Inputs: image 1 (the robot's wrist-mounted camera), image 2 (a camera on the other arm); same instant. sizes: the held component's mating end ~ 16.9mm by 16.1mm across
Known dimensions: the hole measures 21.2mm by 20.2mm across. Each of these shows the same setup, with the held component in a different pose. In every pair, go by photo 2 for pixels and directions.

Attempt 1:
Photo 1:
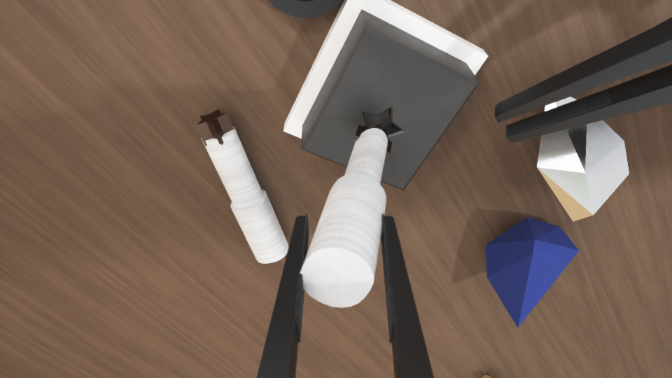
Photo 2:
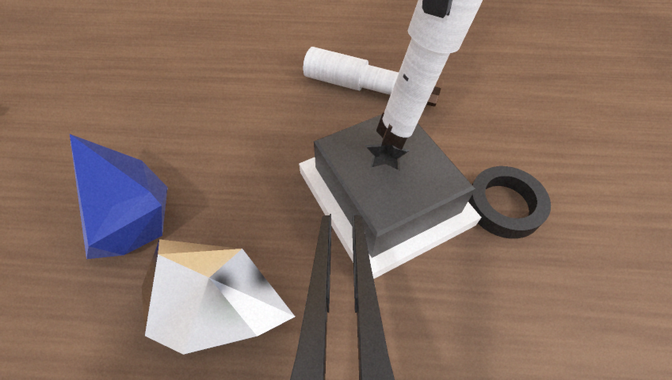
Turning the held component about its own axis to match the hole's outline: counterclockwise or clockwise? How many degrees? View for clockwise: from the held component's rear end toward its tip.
clockwise, 0.8°
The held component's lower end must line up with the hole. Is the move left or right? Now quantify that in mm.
left, 1.1 mm
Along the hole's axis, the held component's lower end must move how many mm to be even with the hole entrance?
8.2 mm

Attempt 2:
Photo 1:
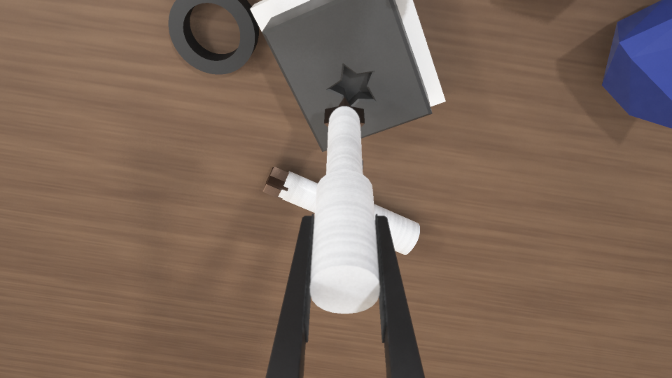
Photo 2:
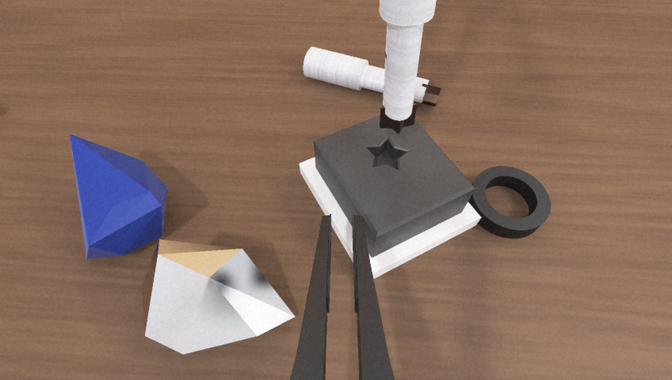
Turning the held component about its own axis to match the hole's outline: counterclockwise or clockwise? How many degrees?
counterclockwise, 22.9°
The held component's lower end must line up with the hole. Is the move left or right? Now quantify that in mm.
left, 1.7 mm
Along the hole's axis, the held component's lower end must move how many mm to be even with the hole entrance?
17.1 mm

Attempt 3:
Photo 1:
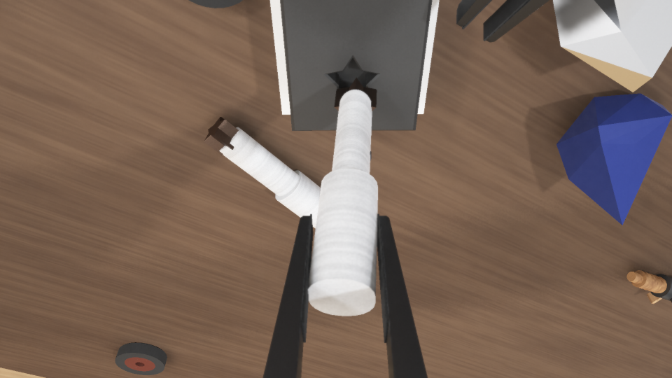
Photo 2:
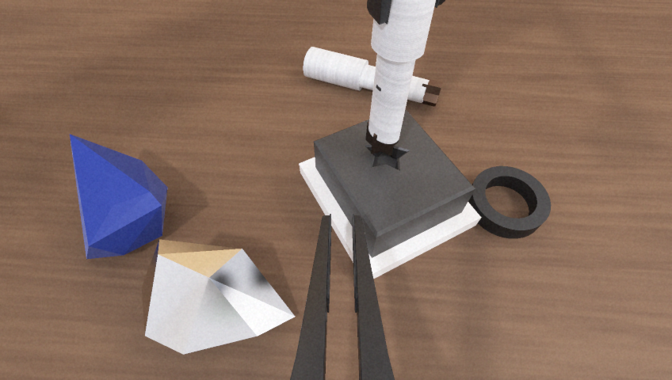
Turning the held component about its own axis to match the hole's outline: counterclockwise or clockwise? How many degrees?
clockwise, 2.1°
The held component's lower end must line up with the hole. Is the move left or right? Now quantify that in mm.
right, 3.3 mm
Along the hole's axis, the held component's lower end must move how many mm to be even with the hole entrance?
4.2 mm

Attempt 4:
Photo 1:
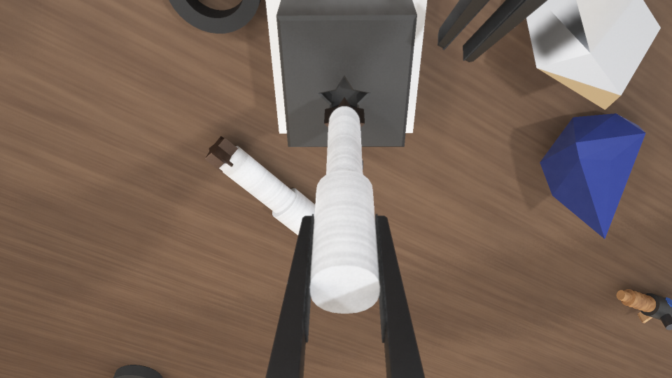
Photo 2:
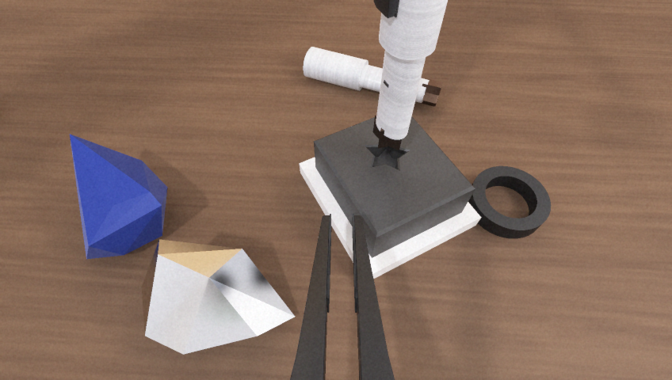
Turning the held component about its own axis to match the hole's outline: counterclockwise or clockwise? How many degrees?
0.0°
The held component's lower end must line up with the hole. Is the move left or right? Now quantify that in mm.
0.0 mm
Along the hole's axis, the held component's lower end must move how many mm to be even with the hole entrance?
11.4 mm

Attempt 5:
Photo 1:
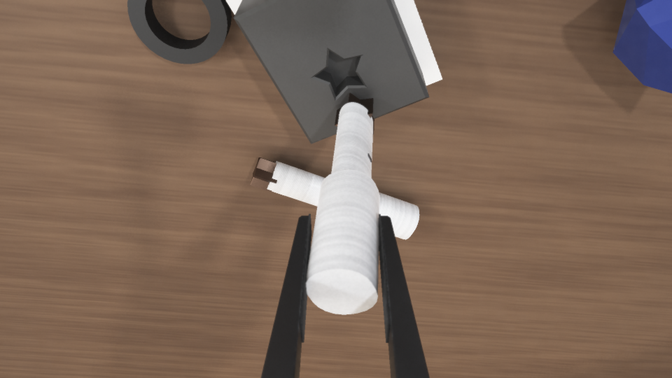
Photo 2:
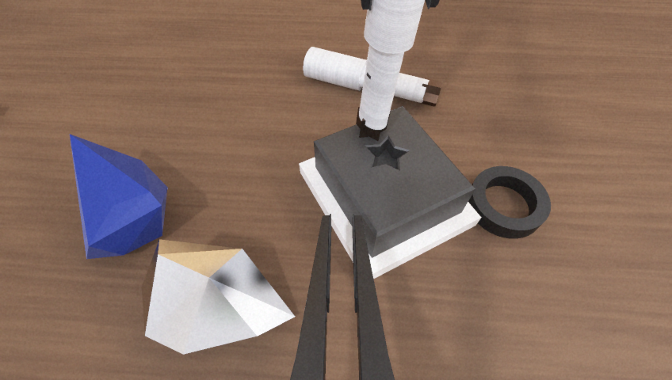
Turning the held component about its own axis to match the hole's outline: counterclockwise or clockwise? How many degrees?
counterclockwise, 2.5°
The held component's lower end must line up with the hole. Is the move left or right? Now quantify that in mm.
right, 10.3 mm
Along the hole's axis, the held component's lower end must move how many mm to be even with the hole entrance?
0.8 mm

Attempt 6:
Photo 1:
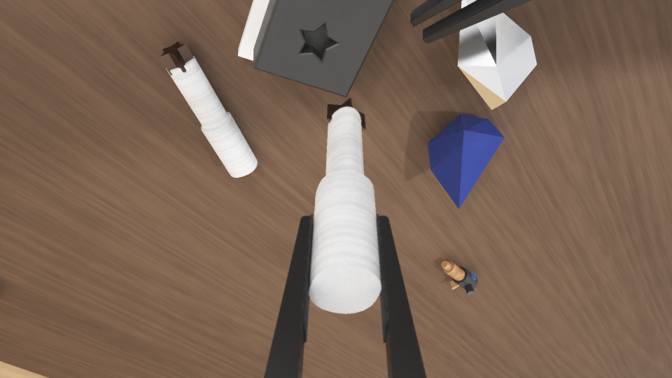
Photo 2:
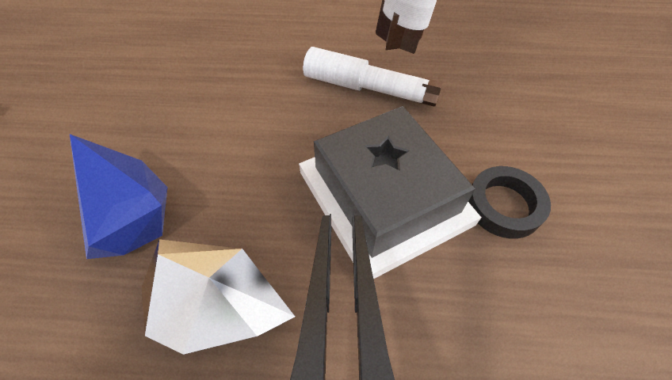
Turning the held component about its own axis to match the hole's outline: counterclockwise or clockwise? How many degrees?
clockwise, 6.0°
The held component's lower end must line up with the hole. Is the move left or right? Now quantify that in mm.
right, 3.1 mm
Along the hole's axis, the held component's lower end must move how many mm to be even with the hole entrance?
68.8 mm
